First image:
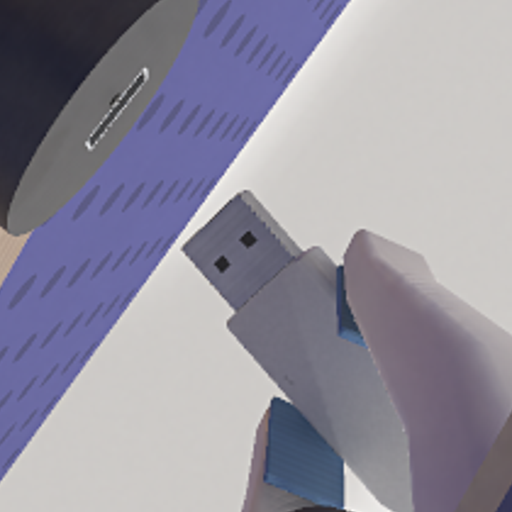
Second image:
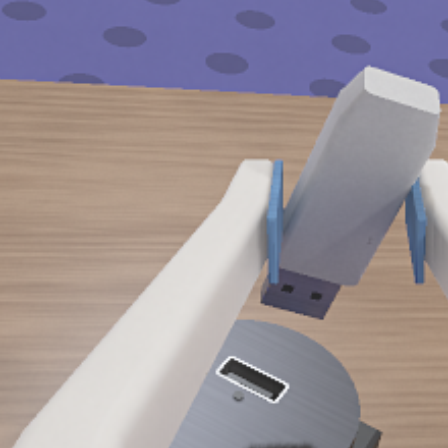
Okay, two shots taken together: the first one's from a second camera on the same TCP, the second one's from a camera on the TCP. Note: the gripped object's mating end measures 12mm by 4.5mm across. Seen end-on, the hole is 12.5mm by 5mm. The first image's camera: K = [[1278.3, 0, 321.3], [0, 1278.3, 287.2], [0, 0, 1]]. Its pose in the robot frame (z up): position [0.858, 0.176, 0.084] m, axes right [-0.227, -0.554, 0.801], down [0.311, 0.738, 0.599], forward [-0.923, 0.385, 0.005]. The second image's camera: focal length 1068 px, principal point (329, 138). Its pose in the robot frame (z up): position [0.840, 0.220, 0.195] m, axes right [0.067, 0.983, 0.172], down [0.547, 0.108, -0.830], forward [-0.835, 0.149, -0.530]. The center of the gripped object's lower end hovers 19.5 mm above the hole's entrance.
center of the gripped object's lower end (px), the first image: (213, 218)
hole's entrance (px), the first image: (117, 109)
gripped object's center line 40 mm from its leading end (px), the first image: (403, 435)
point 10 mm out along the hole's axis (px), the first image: (175, 152)
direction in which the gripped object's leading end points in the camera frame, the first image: [-0.66, -0.75, 0.03]
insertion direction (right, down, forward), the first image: [-0.80, -0.60, 0.00]
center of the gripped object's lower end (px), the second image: (291, 303)
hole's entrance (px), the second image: (252, 379)
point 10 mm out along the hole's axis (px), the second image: (259, 340)
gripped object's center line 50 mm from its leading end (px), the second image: (399, 94)
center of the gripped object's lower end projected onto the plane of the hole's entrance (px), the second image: (276, 380)
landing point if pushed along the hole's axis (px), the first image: (101, 134)

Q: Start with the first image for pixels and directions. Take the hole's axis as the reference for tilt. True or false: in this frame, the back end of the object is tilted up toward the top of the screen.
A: False

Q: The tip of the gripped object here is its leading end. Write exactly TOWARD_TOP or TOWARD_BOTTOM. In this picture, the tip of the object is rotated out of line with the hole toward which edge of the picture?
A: TOWARD_TOP

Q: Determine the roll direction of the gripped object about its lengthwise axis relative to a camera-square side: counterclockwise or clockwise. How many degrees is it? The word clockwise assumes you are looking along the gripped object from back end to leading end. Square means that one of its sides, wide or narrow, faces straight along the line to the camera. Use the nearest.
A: counterclockwise, 21°

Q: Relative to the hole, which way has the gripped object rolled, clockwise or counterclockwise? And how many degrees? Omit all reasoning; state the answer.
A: counterclockwise, 27°

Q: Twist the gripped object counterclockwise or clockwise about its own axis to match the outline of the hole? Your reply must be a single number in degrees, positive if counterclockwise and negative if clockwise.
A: -27

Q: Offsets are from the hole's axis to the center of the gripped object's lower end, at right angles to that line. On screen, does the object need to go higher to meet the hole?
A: Yes

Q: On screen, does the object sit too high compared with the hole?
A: No

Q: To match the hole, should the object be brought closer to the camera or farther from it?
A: Closer

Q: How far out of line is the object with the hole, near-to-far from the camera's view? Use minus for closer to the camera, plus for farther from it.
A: +1.9 mm

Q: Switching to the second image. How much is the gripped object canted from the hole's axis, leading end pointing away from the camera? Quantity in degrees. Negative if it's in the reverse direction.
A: 5
